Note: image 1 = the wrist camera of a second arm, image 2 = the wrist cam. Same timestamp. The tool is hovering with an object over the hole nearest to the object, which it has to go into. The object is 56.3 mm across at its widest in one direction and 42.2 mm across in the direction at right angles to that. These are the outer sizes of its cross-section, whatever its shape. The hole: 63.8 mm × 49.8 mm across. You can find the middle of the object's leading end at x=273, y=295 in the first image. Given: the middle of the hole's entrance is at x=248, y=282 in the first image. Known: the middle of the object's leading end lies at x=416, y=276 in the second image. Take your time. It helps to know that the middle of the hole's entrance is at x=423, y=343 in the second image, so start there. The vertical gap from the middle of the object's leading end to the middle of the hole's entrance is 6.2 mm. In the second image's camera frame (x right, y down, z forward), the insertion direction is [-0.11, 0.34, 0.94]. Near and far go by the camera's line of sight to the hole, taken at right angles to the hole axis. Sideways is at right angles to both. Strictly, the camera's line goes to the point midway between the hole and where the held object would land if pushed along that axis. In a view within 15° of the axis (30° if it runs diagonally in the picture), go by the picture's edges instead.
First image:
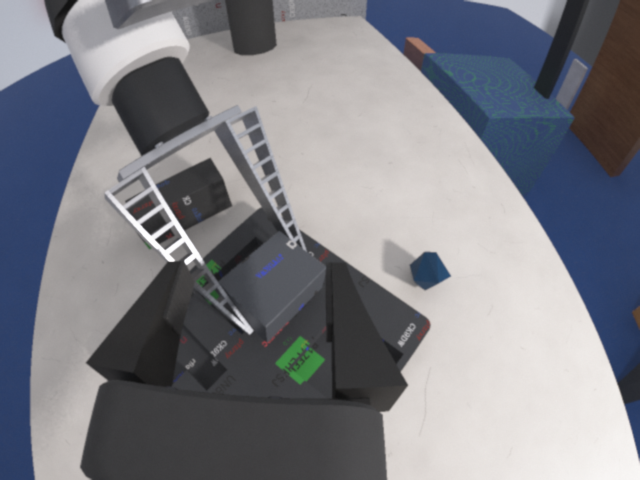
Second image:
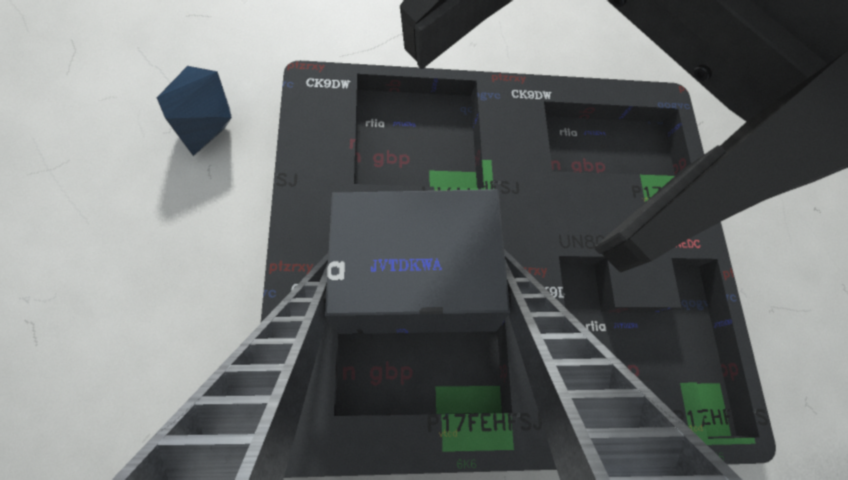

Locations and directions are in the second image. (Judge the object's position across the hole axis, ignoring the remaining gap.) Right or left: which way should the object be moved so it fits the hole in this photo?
right

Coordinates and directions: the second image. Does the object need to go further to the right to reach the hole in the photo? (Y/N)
Y

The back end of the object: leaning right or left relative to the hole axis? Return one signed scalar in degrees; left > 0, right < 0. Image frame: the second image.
7

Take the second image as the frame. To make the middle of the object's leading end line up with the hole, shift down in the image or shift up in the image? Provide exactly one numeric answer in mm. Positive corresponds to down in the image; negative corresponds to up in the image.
23.7

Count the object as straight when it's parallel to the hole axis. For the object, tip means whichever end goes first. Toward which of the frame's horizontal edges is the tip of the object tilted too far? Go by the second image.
Toward the bottom edge

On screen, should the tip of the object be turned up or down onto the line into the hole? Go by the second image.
up

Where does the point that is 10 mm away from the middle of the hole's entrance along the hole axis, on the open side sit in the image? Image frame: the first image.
x=245, y=276

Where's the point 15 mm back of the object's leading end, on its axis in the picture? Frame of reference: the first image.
x=273, y=285

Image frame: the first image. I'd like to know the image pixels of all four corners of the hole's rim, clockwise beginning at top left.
x=197, y=291, x=255, y=236, x=302, y=272, x=241, y=334

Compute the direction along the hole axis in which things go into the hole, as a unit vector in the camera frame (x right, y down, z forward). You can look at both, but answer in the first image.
[0.00, 0.55, 0.84]

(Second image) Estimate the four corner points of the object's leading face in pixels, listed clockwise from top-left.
x=345, y=228, x=485, y=225, x=494, y=329, x=341, y=332

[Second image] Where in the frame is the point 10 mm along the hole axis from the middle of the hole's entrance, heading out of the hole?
x=426, y=339

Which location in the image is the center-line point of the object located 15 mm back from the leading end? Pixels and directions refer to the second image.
x=416, y=263

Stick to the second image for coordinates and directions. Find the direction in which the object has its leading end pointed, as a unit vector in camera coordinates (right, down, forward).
[0.01, 0.39, 0.92]

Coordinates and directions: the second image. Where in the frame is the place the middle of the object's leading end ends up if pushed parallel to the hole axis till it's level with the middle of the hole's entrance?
x=414, y=280

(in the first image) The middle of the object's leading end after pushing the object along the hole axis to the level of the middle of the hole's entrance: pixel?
x=274, y=298
